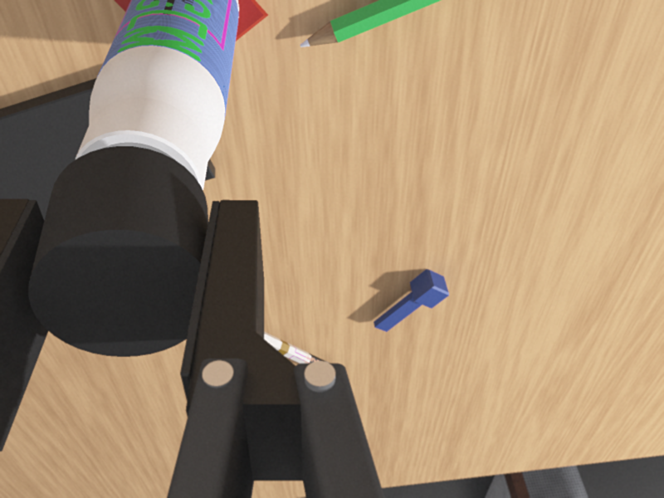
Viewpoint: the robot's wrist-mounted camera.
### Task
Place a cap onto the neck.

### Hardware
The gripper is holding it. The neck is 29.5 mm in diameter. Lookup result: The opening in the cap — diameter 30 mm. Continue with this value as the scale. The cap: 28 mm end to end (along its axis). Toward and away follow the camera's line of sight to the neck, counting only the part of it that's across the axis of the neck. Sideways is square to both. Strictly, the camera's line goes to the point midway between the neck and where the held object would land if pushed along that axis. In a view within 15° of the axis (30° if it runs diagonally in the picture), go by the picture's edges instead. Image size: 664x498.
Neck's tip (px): [138, 186]
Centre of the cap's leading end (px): [131, 210]
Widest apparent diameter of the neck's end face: 127 px
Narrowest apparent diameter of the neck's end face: 94 px
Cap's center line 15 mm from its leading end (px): [127, 254]
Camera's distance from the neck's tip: 15.7 cm
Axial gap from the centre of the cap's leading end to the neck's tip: 0.0089 m
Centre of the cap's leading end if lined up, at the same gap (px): [131, 210]
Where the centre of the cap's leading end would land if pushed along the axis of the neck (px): [138, 186]

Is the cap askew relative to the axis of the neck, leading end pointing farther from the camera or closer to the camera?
Farther

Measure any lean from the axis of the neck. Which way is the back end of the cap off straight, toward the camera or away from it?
Toward the camera, by 5°.

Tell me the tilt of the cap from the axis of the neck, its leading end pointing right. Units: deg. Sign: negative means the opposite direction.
-6
